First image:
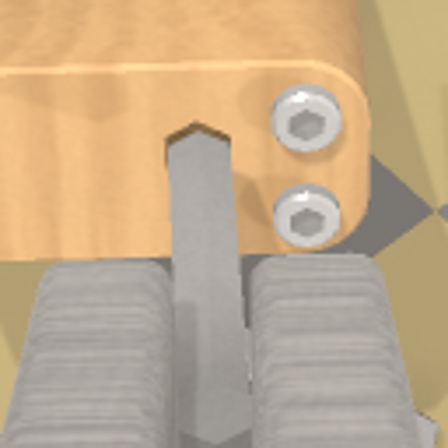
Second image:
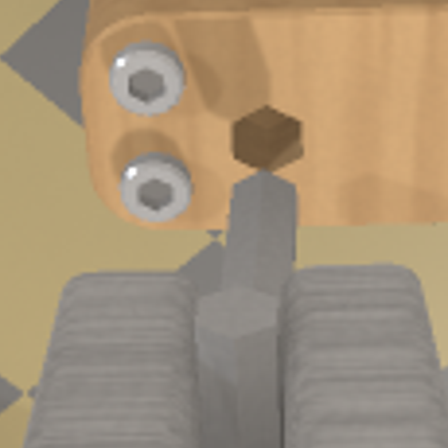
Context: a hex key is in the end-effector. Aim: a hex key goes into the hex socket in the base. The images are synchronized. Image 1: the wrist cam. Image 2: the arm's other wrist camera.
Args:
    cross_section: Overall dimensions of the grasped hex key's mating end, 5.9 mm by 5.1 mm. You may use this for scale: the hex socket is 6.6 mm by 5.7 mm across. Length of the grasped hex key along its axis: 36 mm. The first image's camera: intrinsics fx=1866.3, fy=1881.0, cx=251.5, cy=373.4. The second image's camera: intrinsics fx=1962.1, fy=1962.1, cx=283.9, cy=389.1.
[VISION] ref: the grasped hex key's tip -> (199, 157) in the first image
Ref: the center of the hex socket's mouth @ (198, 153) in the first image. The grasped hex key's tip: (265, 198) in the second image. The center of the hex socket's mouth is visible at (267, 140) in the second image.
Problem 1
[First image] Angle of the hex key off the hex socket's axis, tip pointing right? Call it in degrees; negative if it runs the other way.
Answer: -3
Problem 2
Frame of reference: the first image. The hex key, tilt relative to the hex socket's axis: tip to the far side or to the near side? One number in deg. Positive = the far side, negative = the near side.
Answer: -2
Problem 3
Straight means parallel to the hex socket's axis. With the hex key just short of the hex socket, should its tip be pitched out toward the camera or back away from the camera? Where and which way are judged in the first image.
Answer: Back away from the camera
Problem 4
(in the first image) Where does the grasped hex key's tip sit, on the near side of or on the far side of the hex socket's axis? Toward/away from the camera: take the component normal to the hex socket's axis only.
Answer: near side
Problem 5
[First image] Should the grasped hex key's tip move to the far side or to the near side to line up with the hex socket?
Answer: far side
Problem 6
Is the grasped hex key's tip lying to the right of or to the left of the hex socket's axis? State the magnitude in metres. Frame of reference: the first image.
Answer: 0.000 m
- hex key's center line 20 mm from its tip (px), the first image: (209, 321)
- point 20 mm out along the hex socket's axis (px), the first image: (195, 304)
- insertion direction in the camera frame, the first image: [-0.01, -0.67, 0.74]
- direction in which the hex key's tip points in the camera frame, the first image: [-0.06, -0.70, 0.72]
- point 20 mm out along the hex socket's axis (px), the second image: (268, 285)
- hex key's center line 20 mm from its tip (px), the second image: (253, 343)
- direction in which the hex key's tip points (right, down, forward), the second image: [0.04, -0.60, 0.80]
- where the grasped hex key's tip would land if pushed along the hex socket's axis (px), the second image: (265, 169)
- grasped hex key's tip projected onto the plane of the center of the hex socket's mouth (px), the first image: (199, 126)
